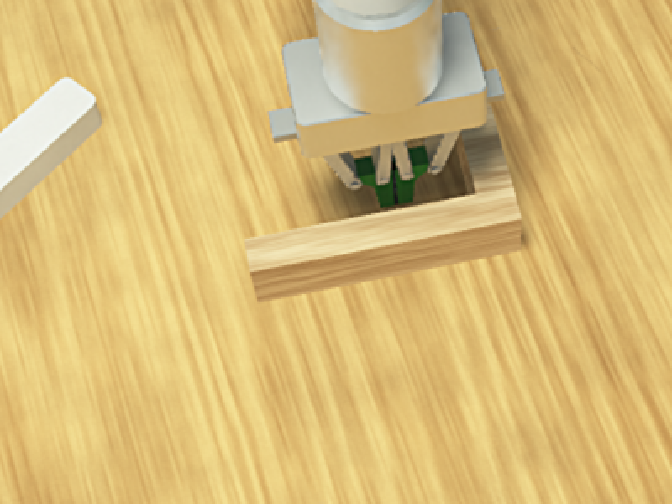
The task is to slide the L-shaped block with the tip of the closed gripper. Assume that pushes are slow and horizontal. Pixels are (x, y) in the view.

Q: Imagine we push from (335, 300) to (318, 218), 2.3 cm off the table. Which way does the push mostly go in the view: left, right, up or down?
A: up

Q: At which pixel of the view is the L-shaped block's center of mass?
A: (412, 223)

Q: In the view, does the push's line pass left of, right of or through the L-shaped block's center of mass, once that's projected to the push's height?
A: Left of it

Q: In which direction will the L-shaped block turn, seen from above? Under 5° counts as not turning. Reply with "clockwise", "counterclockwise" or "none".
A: clockwise
